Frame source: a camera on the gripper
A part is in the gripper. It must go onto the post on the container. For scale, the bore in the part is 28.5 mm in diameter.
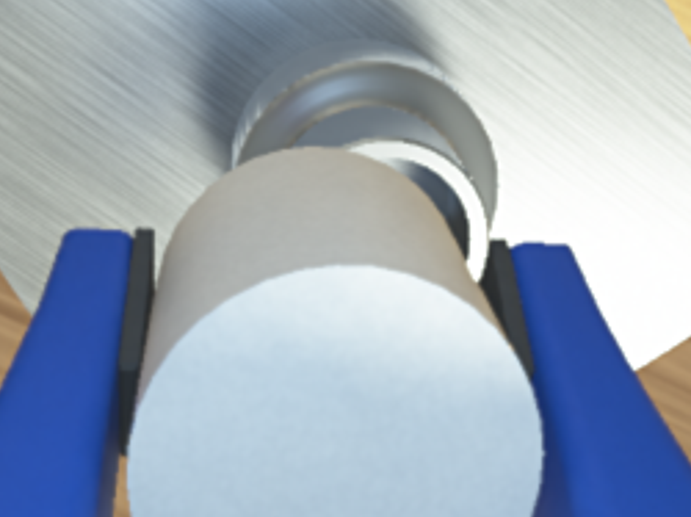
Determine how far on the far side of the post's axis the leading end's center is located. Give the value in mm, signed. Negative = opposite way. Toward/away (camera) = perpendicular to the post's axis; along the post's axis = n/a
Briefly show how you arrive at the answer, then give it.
Leading end at x=310, y=295, post at x=384, y=243
Gap along the axis ≈ 27.3 mm
Pushed straight on, it lands at x=296, y=204
Its miss has a component of 61.2 px towards the camera
Scale that way ≈ 7.61 px/mm
Offset = 61.2 / 7.61 = 8.0 mm
So: -8.0
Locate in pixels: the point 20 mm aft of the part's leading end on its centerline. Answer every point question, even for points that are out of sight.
x=326, y=395
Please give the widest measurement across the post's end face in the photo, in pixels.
208
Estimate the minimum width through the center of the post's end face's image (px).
196
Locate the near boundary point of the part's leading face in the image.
x=272, y=151
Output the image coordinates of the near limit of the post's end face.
x=359, y=145
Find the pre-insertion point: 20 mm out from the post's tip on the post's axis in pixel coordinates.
x=408, y=311
